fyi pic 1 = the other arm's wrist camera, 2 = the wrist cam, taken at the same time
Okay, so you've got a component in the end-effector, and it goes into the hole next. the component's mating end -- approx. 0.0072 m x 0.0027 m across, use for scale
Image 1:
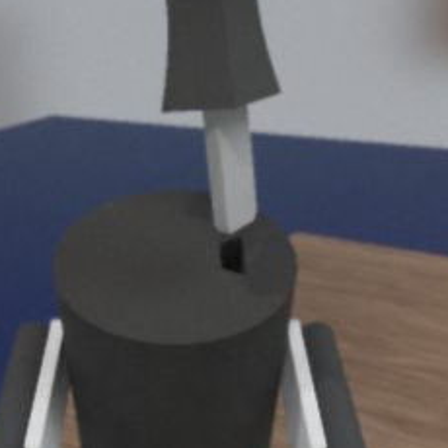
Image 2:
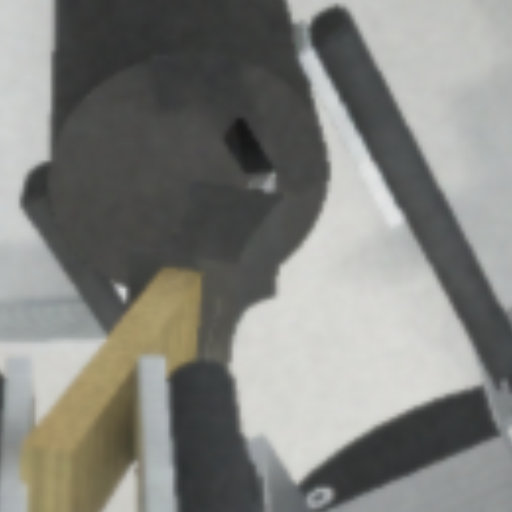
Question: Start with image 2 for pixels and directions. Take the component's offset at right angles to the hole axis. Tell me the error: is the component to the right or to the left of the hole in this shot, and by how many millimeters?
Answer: To the right, 0.6 millimeters
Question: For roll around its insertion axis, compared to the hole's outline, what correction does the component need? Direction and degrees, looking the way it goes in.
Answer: Counterclockwise 32°
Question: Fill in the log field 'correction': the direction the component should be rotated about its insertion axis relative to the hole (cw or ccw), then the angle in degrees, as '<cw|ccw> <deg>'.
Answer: ccw 32
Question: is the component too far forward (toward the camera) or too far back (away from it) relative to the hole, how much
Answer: too far back, 2.8 mm
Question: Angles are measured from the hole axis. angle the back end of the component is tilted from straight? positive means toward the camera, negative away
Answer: +18°
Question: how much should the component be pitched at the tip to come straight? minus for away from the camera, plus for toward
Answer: +18°
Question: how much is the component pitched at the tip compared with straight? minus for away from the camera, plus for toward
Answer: -18°
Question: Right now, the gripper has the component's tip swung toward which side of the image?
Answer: Right
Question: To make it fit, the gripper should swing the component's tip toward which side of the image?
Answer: Left
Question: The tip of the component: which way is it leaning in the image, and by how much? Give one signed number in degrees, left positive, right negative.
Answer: -14°
